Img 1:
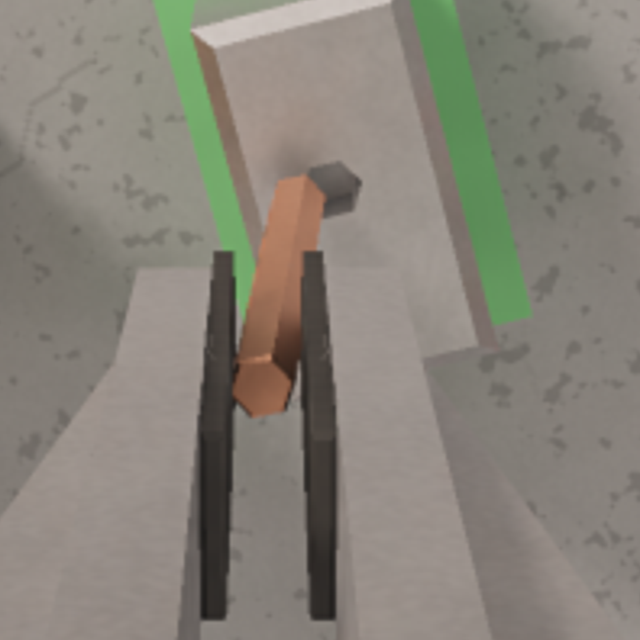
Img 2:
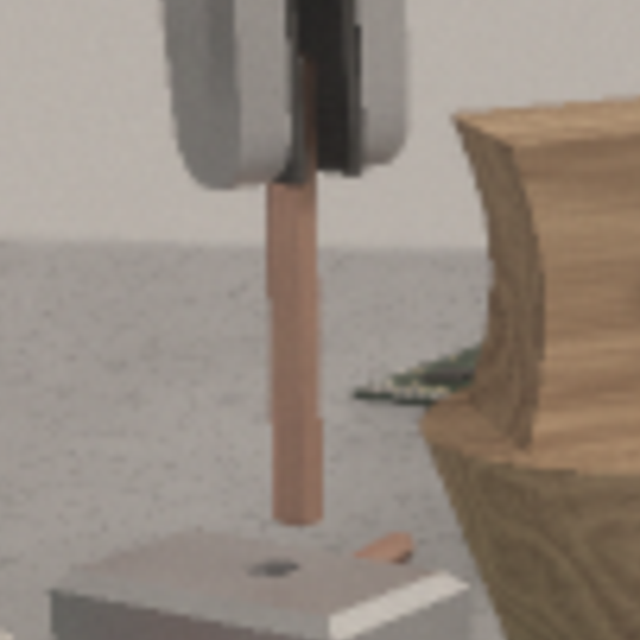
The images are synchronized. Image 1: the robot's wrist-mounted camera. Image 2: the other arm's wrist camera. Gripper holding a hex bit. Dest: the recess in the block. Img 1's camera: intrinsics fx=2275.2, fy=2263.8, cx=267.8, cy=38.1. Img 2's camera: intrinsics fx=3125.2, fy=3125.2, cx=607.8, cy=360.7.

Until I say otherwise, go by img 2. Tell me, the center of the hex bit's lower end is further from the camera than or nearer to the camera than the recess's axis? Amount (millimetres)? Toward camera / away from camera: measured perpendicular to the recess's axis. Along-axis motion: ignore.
1.4 mm further
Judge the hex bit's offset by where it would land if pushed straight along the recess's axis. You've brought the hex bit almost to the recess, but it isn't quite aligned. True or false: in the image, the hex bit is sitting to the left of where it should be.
False
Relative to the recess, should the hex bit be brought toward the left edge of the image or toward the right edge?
It should be brought toward the left edge.
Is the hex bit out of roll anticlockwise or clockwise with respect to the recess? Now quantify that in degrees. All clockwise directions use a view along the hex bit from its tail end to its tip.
2° clockwise
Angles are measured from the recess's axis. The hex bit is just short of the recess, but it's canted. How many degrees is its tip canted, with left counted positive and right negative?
+3°
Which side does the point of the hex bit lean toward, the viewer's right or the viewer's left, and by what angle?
The viewer's left, 3°
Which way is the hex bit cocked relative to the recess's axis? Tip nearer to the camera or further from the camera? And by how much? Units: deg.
3° nearer
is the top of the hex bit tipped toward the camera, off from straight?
no
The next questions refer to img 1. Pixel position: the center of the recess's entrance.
(332, 189)
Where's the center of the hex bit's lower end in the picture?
(297, 199)
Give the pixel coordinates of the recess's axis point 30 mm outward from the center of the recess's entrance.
(343, 304)
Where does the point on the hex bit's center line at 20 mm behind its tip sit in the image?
(282, 279)
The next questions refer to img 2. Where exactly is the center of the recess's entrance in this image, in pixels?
(272, 568)
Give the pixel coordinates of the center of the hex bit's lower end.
(298, 521)
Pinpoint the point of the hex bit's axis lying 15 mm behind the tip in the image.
(294, 355)
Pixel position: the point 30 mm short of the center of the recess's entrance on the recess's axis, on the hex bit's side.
(248, 235)
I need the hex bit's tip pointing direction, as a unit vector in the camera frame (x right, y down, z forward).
[0.01, 0.99, 0.16]
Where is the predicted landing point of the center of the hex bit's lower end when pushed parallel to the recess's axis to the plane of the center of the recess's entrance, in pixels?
(301, 562)
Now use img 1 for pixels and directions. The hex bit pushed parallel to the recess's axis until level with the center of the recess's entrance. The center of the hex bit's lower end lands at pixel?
(297, 187)
